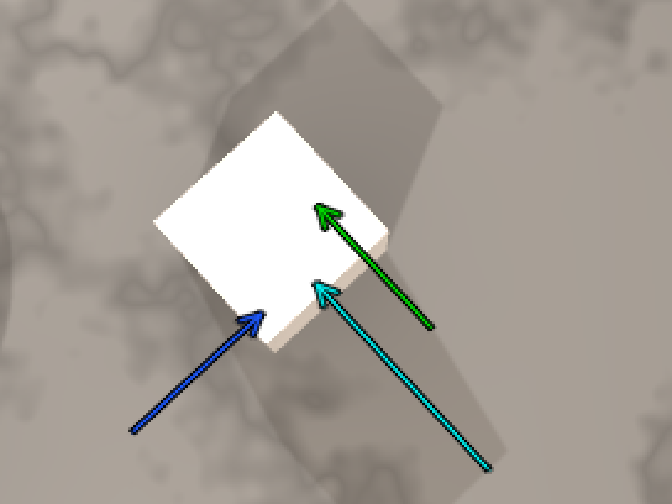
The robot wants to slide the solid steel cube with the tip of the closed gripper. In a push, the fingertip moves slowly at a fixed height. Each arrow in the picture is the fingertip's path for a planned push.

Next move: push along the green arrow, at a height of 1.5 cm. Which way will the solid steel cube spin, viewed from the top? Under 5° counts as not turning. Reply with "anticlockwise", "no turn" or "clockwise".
anticlockwise
